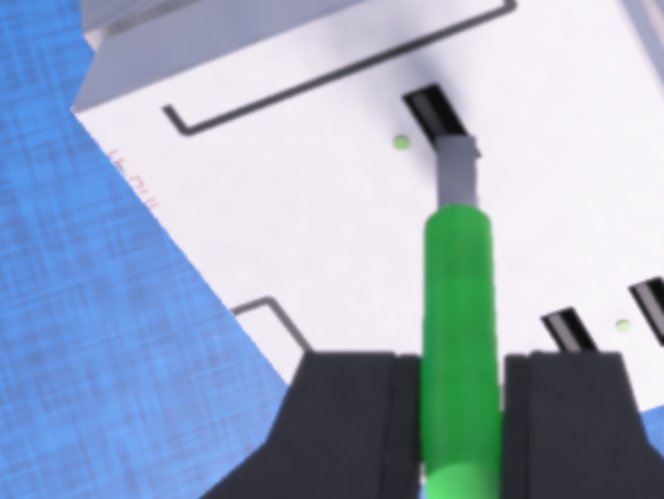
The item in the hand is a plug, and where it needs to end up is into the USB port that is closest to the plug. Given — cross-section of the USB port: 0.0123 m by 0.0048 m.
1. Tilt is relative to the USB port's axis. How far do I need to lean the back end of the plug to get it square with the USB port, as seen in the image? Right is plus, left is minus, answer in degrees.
-2°

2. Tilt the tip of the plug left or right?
Right

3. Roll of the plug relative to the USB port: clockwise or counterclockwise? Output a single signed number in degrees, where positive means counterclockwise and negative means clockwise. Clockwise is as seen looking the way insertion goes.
-23

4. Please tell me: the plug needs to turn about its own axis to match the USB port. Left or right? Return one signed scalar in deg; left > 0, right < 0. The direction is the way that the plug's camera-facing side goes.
+23

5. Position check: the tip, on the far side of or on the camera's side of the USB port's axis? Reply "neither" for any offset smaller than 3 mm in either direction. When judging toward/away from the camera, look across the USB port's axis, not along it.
far side

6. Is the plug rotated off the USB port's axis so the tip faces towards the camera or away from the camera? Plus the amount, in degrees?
towards, 6°

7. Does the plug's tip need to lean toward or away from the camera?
It needs to lean away from the camera.

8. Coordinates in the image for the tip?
(458,171)

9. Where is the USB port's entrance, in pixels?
(442,126)

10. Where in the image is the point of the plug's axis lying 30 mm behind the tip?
(462,413)

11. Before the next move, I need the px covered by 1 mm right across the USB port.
8.7

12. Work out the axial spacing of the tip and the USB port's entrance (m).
0.0018 m

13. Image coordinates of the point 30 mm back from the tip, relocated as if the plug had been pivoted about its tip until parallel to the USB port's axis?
(451,393)

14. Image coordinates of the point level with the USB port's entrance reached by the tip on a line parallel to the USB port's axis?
(458,160)

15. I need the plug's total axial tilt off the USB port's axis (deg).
6°
